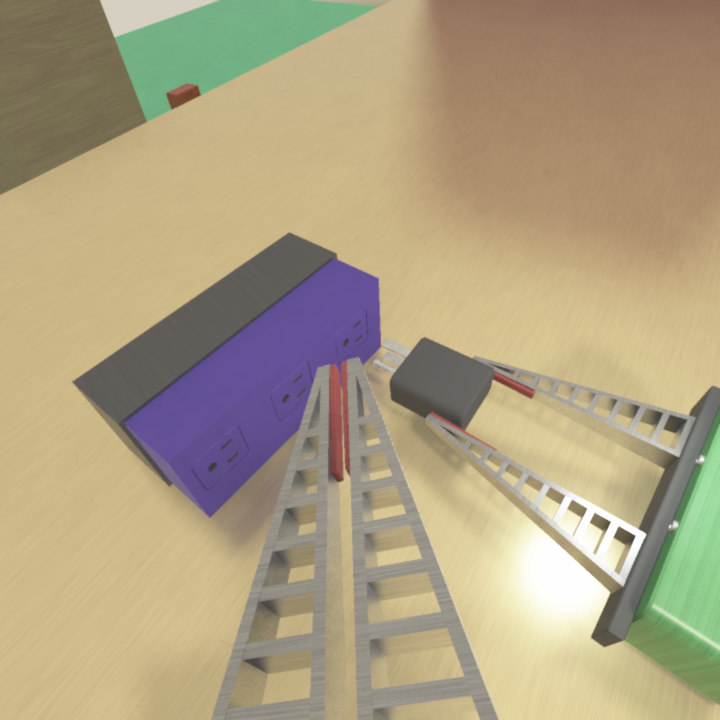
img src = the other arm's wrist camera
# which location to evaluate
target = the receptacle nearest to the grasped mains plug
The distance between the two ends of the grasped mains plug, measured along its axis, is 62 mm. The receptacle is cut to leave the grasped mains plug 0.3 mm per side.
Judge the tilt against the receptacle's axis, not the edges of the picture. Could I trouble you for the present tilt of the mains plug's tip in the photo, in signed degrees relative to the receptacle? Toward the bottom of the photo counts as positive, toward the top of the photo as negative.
+2°

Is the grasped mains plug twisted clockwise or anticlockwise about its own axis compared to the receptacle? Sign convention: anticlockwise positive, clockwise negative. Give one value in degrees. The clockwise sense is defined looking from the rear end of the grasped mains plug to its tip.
5
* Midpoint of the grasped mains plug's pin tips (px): x=379, y=354
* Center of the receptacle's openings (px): x=352, y=336
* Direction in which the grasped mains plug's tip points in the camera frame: [-0.81, -0.41, 0.42]
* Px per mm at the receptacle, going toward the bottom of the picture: 1.7
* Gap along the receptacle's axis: 21.0 mm
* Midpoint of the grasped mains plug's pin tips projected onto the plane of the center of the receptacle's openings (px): x=351, y=339
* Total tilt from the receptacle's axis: 3°
